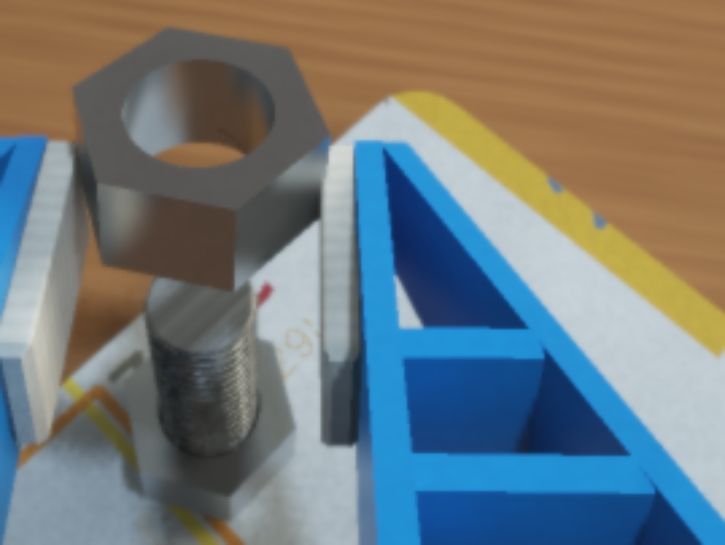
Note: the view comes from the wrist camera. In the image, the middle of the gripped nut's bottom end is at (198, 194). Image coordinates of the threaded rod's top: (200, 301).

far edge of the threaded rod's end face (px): (196, 250)
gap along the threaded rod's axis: 16.9 mm
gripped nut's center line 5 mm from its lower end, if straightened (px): (195, 149)
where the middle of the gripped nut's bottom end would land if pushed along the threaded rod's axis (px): (207, 317)
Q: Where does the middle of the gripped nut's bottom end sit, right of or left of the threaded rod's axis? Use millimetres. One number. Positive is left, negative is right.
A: -0.4
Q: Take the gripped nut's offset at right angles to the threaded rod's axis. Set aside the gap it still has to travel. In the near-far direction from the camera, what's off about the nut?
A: It's too near the camera.
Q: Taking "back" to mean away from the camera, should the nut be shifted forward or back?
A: back
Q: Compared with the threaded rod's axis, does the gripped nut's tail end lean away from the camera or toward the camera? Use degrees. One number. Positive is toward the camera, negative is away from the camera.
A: -12
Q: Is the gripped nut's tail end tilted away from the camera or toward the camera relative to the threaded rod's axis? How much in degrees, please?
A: away, 12 degrees
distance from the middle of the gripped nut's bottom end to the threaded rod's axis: 1.3 mm
